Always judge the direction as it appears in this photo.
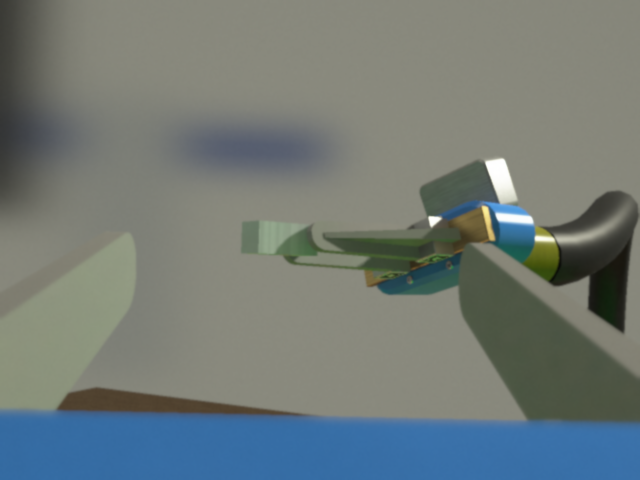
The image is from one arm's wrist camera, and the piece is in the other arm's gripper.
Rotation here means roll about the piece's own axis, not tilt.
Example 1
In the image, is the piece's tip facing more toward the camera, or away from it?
toward
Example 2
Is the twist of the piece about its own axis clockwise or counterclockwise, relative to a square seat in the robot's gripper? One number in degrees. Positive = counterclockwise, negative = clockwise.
-16
